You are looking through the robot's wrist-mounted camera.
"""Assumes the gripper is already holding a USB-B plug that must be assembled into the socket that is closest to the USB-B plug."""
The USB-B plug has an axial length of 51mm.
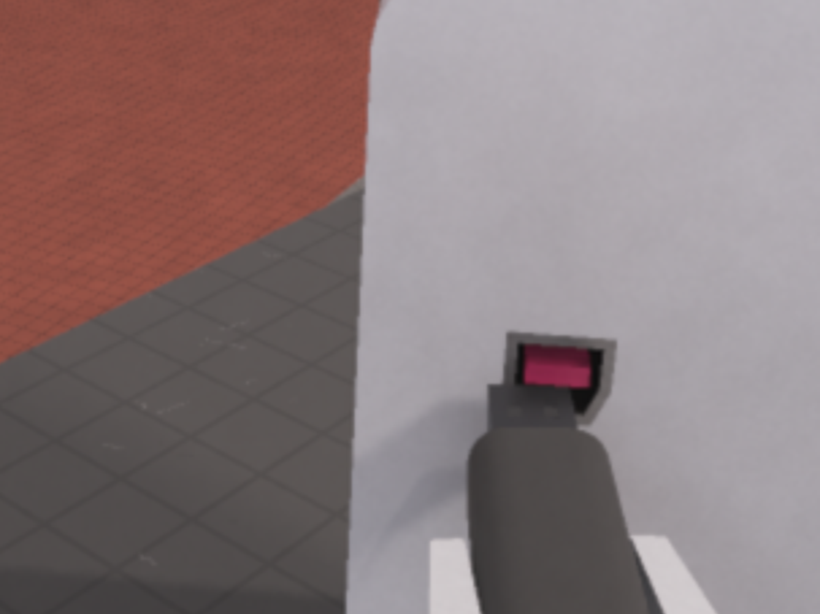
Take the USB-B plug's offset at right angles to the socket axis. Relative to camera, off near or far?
Far

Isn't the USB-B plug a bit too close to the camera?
No

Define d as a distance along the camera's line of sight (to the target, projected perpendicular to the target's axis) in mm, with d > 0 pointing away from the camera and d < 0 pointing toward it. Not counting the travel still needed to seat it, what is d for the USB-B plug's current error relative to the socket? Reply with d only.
2.6

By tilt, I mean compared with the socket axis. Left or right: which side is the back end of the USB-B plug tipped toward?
Right

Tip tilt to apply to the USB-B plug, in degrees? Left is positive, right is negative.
-3°

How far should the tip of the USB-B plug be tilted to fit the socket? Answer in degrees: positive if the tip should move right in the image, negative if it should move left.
+3°

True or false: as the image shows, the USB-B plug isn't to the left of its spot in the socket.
False

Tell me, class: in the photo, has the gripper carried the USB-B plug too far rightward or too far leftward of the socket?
It has carried it too far leftward.

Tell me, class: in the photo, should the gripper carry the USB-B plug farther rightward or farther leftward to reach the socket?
It should carry it farther rightward.

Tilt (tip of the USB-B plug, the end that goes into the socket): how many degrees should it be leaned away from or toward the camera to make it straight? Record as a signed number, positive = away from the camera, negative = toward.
-3°
